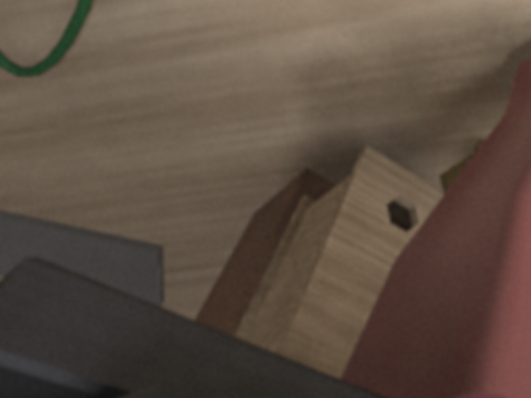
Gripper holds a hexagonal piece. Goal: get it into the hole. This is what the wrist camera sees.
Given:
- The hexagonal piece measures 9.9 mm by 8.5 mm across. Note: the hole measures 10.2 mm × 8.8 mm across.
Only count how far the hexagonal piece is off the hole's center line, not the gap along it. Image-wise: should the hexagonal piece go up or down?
Up
